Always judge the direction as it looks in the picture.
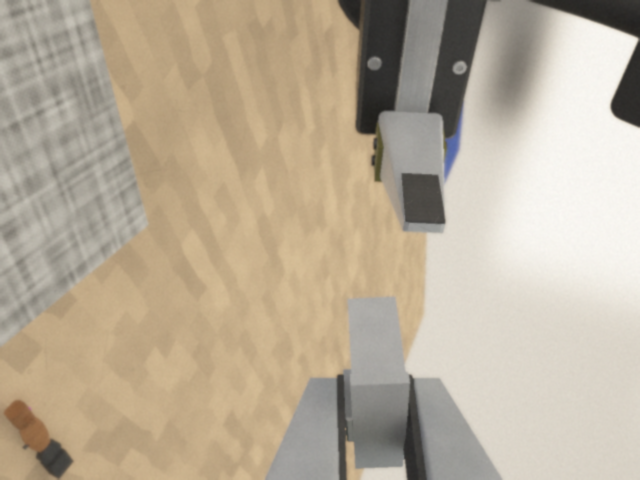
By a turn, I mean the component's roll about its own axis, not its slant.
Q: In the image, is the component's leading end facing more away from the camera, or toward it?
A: away

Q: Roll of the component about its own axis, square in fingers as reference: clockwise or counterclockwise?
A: counterclockwise

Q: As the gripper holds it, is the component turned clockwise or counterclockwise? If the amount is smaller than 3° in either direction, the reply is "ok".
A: counterclockwise
